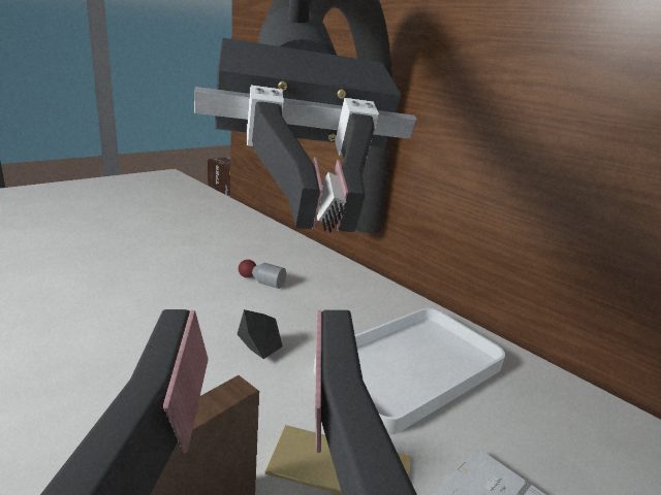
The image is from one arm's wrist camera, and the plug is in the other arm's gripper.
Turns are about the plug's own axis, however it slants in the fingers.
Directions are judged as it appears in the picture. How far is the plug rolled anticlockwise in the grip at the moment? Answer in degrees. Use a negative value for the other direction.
-19
